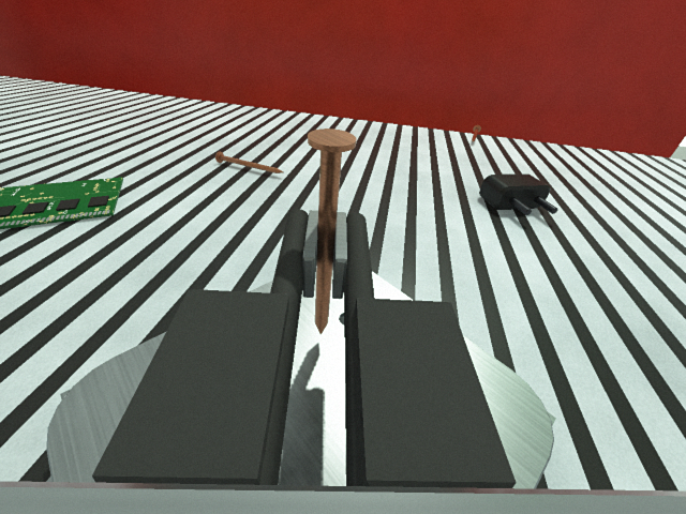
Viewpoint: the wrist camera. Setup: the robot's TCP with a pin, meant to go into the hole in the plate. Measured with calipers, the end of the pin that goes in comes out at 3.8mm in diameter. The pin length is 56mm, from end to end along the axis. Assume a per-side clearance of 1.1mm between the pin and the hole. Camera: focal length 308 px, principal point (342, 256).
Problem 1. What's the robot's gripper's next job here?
Swing the pin's top 3° away from the camera, pivoting on its bottom. Shift the pin 7.9 mm right and 8.4 mm away from the camera. Then push it straight in.
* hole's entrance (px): (348, 319)
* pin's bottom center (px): (320, 333)
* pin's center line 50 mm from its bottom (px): (330, 170)
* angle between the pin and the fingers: 90°
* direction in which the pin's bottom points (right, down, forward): [-0.08, 0.76, 0.65]
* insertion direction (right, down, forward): [-0.07, 0.79, 0.61]
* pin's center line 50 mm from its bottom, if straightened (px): (326, 165)
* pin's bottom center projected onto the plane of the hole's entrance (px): (320, 338)
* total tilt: 3°
